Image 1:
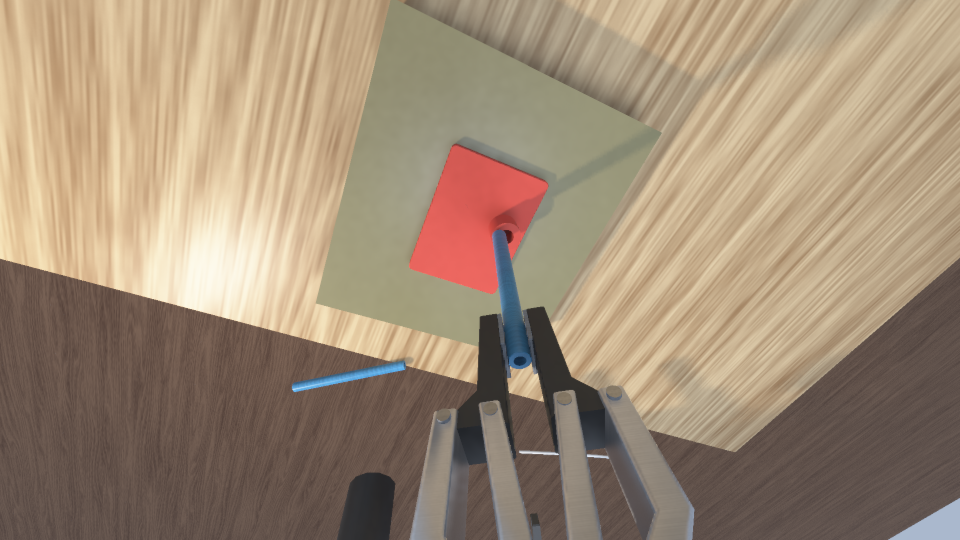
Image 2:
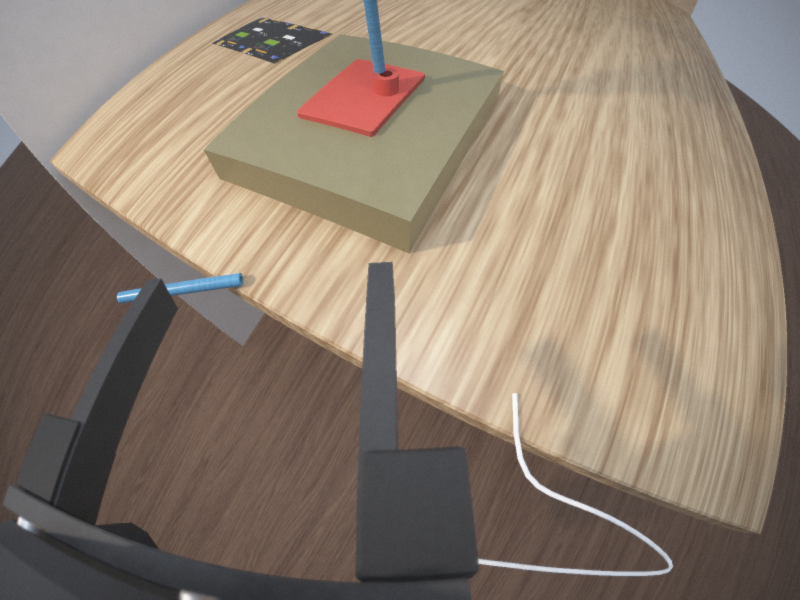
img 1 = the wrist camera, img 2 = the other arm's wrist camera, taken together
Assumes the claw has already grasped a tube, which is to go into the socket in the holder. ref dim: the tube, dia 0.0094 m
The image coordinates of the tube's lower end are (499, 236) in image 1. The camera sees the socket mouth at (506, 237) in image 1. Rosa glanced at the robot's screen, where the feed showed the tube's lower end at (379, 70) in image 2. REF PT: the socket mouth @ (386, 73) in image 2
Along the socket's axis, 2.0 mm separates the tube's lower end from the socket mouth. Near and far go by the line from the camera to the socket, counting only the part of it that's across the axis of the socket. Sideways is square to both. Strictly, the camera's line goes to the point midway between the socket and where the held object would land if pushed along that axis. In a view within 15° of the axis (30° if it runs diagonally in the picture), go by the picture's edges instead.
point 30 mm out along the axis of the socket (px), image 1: (513, 256)
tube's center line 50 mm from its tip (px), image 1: (505, 274)
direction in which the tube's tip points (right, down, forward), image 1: [-0.02, -0.50, 0.86]
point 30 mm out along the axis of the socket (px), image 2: (385, 41)
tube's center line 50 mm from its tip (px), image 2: (372, 16)
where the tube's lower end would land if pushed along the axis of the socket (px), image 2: (379, 72)
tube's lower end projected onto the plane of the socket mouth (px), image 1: (498, 234)
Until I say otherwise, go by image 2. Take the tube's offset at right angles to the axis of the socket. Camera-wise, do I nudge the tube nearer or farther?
nearer
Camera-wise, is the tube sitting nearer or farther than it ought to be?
farther
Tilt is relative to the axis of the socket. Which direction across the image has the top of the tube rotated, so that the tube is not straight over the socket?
Left
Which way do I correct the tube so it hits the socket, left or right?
right
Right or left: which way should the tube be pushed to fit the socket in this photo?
It should be pushed to the right.
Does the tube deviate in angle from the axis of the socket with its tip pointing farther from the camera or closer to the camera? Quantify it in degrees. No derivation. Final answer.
farther, 1°
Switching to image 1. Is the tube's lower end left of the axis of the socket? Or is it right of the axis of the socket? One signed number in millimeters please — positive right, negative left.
-4.2
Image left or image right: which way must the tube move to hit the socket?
Image right
